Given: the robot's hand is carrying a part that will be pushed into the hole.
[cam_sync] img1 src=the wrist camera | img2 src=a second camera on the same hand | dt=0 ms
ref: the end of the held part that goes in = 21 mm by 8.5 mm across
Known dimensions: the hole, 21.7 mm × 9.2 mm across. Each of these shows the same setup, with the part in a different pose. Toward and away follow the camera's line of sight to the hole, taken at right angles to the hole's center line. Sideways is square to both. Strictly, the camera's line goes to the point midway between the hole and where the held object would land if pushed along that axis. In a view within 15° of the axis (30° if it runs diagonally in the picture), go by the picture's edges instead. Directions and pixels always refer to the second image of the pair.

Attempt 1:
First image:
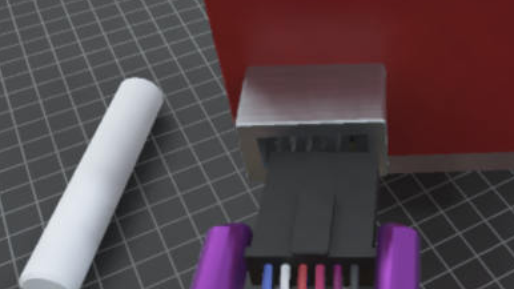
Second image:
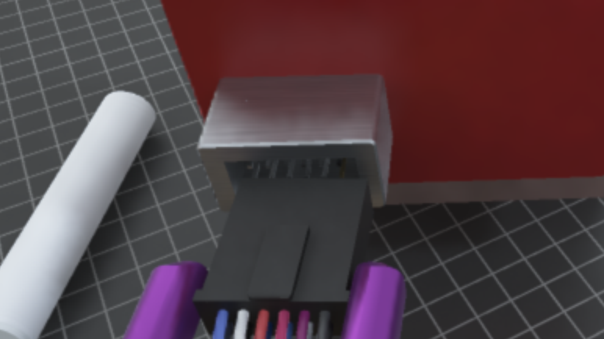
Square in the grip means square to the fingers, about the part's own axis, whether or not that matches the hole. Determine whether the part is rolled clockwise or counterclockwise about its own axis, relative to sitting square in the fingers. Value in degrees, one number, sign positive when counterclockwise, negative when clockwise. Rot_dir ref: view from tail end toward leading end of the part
0

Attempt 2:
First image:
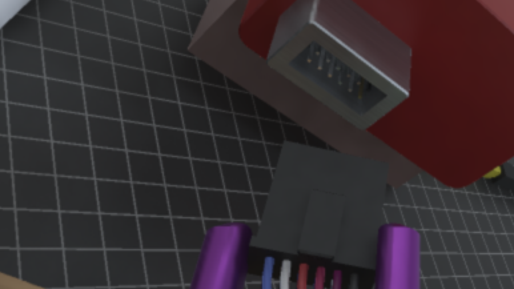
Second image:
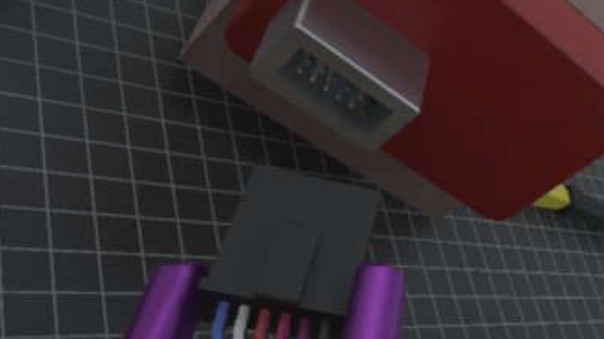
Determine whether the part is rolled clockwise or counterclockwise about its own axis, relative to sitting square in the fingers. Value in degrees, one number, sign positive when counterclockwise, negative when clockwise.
-14

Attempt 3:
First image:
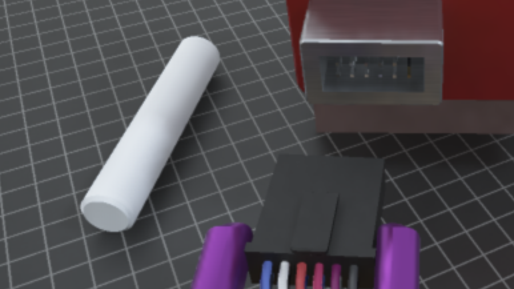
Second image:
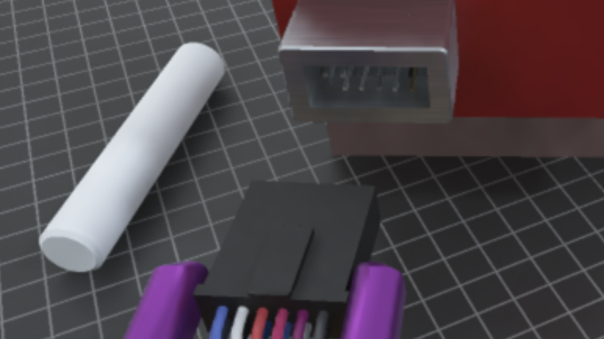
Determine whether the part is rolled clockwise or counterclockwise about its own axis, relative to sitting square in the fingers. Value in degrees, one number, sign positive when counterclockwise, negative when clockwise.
0

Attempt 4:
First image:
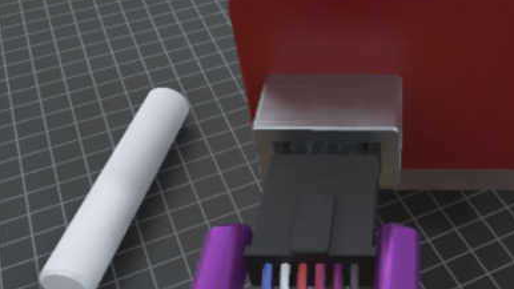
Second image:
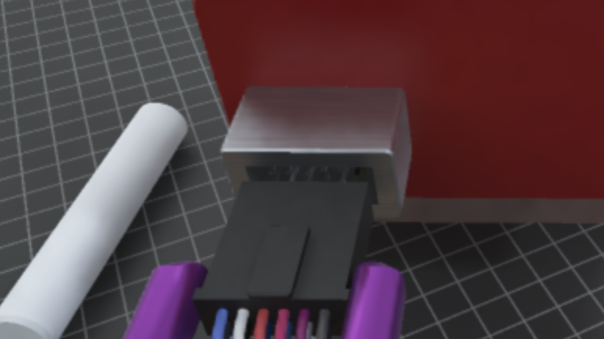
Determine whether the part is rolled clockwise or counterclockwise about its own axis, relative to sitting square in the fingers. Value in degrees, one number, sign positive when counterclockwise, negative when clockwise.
0

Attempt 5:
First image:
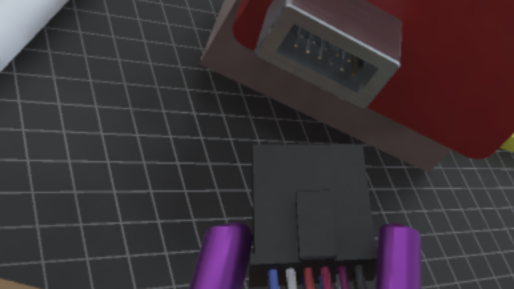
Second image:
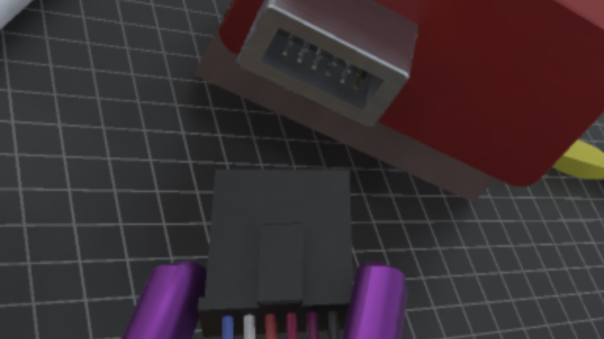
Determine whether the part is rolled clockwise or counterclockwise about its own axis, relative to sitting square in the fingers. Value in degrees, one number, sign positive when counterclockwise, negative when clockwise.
-12
